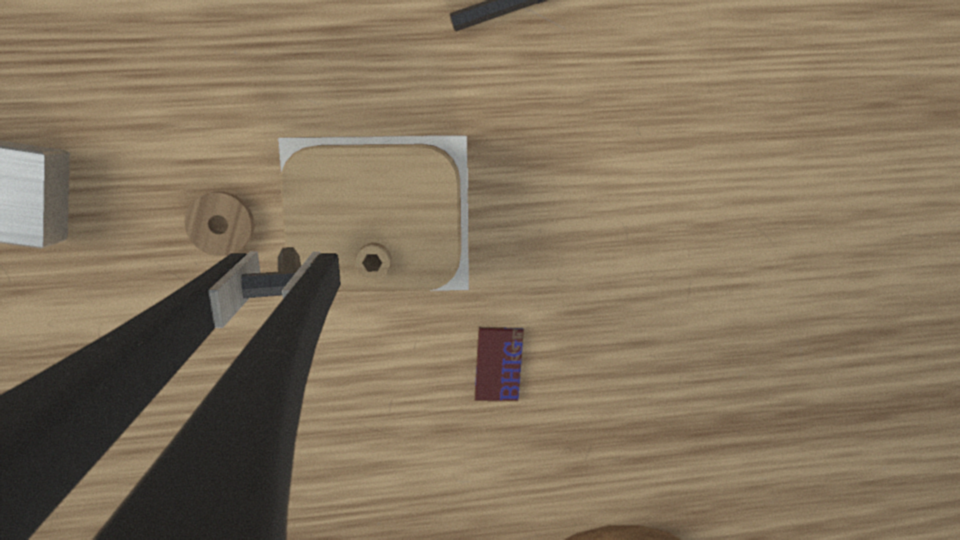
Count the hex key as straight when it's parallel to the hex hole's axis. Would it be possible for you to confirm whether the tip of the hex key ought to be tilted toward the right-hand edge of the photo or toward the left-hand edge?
It ought to be tilted toward the right-hand edge.

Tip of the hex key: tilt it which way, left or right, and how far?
18° to the right

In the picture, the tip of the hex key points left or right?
left

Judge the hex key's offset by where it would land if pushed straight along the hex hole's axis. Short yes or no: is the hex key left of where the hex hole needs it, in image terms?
Yes

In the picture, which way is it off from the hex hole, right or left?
left

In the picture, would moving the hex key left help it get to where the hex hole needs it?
No

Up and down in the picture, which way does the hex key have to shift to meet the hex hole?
Down

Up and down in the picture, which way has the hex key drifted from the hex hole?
Up

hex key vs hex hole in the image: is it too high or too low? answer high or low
high
